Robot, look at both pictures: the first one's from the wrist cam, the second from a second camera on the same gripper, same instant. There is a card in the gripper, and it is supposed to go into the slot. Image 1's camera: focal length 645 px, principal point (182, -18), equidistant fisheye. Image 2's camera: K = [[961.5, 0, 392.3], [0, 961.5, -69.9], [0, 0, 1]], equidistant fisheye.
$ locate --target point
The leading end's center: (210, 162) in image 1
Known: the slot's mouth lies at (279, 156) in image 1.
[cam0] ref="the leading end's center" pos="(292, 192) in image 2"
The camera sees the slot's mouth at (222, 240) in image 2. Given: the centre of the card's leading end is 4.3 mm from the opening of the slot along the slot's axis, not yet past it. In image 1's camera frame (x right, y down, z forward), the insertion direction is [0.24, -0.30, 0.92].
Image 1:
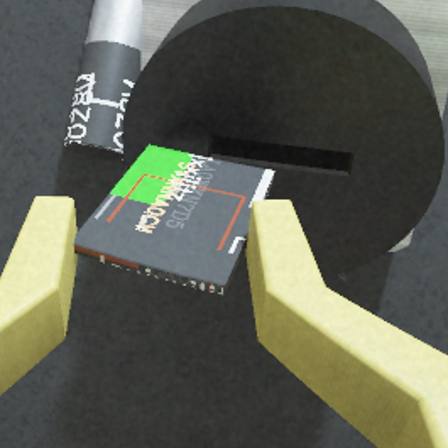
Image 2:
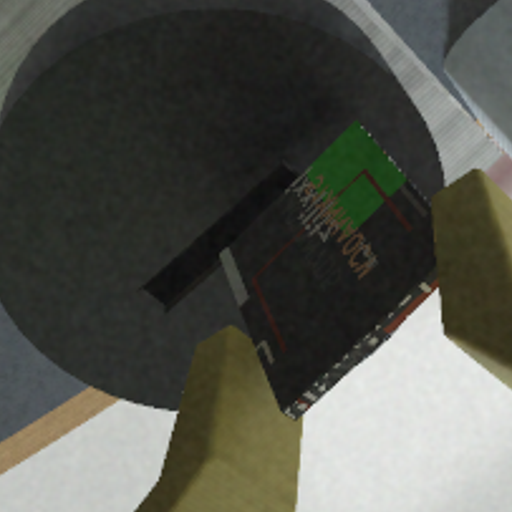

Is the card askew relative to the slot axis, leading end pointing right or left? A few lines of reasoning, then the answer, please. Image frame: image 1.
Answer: Leading end at (210, 162)
30 mm back along its center line: (149, 261)
If it were straight, that would be at (168, 271)
The difference has a component of 21.4 px left
At about 6.87 px/mm, that's 21.4 / 6.87 = 3.1 mm
Its tail end leans asin(3.1 / 30) = 6° that way, so its leading end points right
Answer: Right
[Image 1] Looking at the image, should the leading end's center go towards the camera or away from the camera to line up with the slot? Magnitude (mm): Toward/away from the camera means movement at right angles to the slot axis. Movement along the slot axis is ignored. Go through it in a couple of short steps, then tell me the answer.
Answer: Image 1: leading end at (210, 162), slot at (279, 156)
Image 2: leading end at (292, 192), slot at (222, 240)
Let g be the gap along the axis, d the offset away from image 1's camera, and s the offset to the right in image 1
s ≈ -12.0 mm
In image 1 it looks 3.6 mm out along the axis: 0.55 g + 0.83 d + 0.08 s = 3.6
In image 2 it looks -4.4 mm out along the axis: 0.53 g - 0.75 d + 0.4 s = -4.4
Solving: g = 4.4 mm, d = 2.6 mm
Answer: Towards, 2.6 mm
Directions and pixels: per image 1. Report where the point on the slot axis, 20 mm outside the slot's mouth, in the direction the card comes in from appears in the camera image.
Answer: (266, 222)
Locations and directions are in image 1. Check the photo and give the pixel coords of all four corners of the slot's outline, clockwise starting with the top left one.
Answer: (212, 137), (350, 155), (347, 173), (211, 155)
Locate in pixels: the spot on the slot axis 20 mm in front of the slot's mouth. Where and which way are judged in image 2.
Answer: (239, 332)
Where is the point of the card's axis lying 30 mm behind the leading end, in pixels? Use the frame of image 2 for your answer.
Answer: (370, 324)
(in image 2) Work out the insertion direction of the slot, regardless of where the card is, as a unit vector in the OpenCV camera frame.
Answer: [-0.24, -0.23, 0.94]
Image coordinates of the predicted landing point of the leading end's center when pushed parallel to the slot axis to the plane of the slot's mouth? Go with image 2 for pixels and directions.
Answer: (287, 176)
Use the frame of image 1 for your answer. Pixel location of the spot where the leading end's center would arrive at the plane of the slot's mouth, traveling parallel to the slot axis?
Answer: (215, 149)
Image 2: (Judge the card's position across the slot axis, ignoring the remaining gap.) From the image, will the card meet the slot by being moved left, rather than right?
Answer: Yes
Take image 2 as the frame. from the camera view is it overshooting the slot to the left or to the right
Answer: to the right
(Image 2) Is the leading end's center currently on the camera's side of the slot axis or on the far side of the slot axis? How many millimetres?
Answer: Camera's side, 7.2 mm
